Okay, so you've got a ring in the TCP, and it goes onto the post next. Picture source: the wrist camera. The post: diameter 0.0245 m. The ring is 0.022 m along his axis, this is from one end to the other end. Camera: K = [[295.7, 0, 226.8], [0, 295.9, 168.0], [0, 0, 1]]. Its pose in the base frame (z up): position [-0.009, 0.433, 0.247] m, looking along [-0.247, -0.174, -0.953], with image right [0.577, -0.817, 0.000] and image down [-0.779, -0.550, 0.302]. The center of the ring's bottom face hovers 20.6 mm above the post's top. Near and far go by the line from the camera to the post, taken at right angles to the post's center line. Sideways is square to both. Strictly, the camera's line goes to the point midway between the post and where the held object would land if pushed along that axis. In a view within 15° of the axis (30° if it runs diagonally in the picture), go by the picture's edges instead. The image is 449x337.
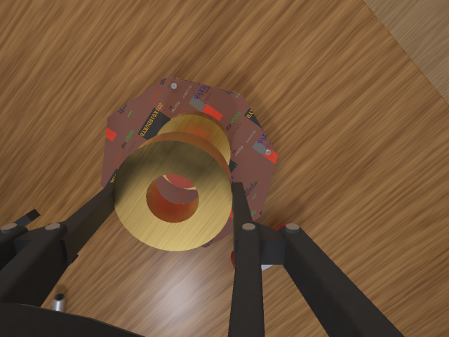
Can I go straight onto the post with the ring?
Not yet. Shift the ring 0.001 m toward the viewer. Then slide it straight on.
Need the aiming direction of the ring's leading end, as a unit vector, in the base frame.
[0.00, 0.00, -1.00]
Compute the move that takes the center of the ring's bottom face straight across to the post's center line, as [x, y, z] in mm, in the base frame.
[0.8, 0.6, 0.0]
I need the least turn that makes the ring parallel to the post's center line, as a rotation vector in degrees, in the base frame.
[0, 0, 0]
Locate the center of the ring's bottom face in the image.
(179, 183)
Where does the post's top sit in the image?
(184, 170)
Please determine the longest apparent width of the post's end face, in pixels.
40
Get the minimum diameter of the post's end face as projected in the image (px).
37
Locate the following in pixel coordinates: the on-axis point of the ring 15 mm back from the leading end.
(174, 193)
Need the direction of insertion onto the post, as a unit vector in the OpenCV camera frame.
[0.00, -0.30, 0.95]
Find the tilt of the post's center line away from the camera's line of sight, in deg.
20
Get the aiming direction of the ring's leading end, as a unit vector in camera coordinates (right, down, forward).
[0.00, -0.30, 0.95]
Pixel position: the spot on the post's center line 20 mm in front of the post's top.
(179, 181)
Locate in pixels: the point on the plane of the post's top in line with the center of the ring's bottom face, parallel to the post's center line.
(184, 171)
